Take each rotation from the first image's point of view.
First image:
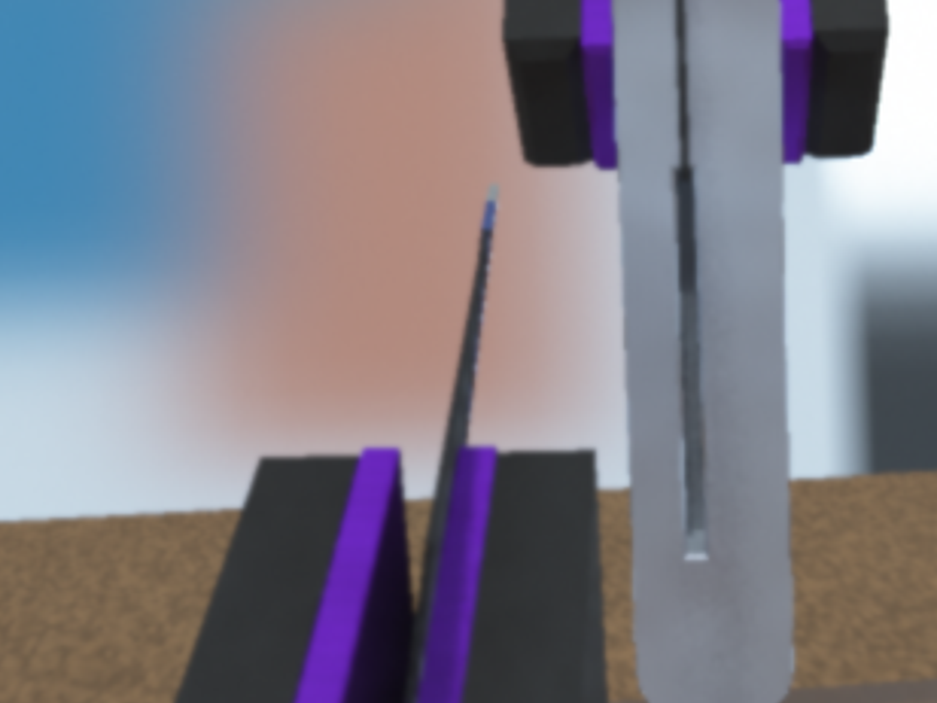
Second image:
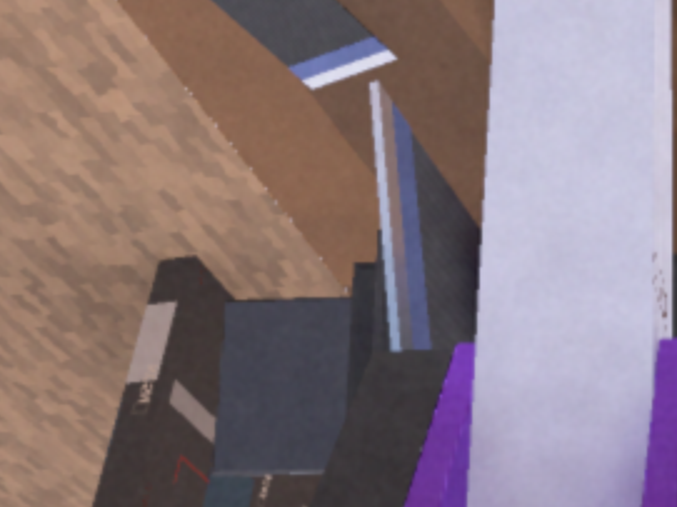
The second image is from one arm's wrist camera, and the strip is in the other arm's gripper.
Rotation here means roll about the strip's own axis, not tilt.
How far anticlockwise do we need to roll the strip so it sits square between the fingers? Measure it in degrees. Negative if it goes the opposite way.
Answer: 9.4
